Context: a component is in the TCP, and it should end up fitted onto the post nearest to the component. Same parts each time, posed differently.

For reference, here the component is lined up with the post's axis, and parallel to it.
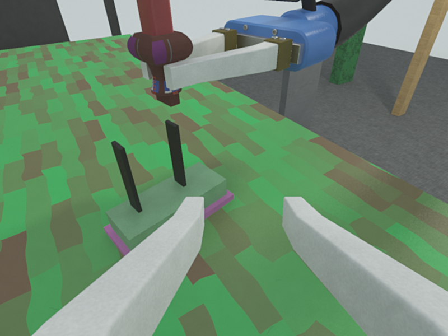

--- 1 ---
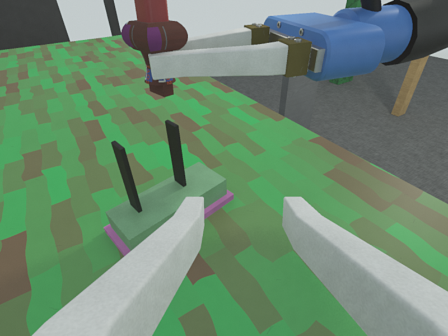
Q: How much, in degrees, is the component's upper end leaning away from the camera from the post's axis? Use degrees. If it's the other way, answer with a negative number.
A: 3
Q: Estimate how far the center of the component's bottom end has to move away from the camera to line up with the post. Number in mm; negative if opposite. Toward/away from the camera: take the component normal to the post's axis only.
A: -3
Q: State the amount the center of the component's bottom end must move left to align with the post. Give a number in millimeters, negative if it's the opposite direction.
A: -4
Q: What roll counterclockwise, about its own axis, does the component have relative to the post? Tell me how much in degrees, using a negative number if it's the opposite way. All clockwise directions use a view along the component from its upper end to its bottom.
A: 2
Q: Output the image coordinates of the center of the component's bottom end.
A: [161, 93]

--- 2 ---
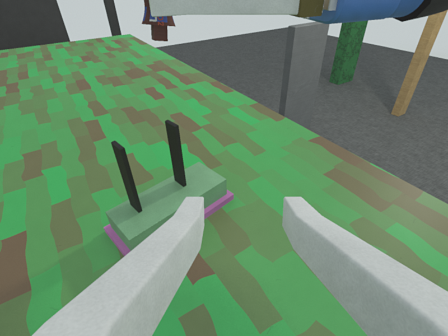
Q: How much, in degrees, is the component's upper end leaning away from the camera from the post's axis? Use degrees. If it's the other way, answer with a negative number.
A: 9
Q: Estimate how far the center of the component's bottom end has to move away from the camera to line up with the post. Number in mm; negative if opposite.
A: -5
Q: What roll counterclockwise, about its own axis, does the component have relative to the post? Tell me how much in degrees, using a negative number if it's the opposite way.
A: -25
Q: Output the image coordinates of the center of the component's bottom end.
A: [159, 40]

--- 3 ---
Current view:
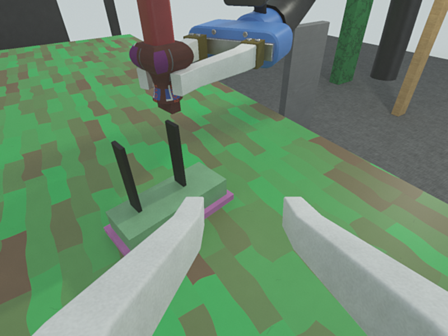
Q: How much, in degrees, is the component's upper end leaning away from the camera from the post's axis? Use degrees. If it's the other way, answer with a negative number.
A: 0
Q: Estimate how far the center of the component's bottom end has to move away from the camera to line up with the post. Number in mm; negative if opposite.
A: 0
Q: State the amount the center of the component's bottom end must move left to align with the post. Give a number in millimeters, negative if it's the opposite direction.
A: 0
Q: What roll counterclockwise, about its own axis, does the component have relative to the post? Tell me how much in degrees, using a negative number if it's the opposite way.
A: 0
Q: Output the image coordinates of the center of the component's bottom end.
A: [169, 109]

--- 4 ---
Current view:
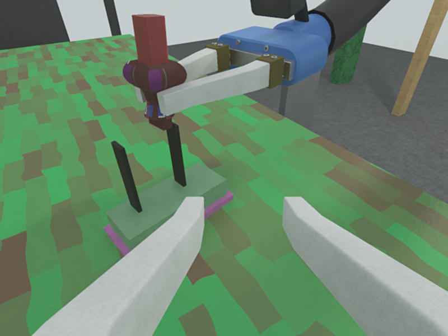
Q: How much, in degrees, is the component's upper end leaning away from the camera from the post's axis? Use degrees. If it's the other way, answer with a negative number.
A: 2
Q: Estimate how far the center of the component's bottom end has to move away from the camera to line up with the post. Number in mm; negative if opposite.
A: 4
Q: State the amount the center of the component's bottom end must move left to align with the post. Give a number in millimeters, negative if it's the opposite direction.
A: -9
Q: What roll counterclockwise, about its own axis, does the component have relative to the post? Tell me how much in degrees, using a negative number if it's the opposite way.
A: 3
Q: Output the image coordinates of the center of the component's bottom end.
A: [160, 125]

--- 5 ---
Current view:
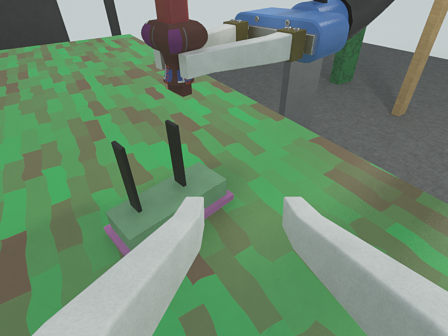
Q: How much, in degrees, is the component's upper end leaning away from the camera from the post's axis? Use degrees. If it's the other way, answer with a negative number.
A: -2
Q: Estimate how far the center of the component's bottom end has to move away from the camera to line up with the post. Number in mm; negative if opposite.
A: -1
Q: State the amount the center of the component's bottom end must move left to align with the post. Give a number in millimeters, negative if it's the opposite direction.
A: 10
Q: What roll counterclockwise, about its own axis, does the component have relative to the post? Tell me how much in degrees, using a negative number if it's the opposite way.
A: 0
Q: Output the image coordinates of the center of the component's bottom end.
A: [180, 91]

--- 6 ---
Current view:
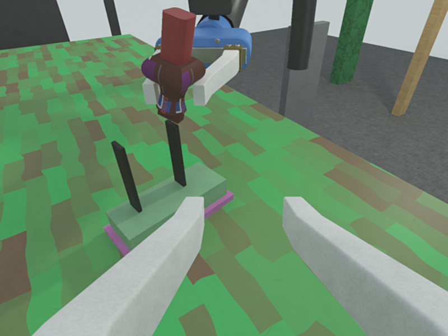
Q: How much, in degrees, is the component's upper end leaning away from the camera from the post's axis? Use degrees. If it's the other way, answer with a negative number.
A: -11
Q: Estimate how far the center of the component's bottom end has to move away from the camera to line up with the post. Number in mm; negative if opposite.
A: 0
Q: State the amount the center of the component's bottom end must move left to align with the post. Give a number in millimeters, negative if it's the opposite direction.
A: 0
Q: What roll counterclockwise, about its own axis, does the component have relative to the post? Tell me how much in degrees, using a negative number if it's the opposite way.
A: 20
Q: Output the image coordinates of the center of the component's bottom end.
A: [170, 116]

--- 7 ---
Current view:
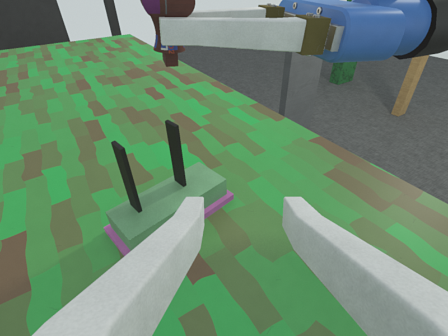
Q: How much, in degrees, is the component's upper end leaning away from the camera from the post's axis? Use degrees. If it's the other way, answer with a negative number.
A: 0
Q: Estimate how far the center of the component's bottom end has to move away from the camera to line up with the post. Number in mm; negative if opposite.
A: -6
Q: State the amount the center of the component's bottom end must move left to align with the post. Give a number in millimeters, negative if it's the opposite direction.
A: 6
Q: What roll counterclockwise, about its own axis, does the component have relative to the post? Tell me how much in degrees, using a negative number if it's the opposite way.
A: -27
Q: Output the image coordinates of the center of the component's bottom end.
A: [170, 62]
